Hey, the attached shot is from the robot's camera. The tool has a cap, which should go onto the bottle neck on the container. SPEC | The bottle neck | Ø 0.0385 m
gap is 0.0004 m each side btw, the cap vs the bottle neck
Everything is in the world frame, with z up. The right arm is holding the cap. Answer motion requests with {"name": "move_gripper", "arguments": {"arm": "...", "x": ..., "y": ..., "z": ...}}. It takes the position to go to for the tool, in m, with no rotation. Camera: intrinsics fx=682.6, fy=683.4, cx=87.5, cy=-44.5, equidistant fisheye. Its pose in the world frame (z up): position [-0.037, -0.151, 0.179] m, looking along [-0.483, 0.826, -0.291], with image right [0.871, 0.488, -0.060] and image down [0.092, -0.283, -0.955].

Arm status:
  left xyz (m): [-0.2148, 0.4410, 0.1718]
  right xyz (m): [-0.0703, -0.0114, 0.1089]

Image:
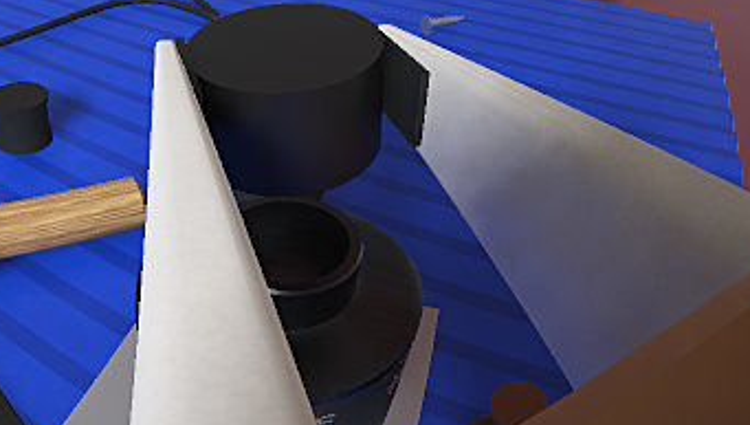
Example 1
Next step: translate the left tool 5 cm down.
{"name": "move_gripper", "arguments": {"arm": "left", "x": -0.2148, "y": 0.4410, "z": 0.1218}}
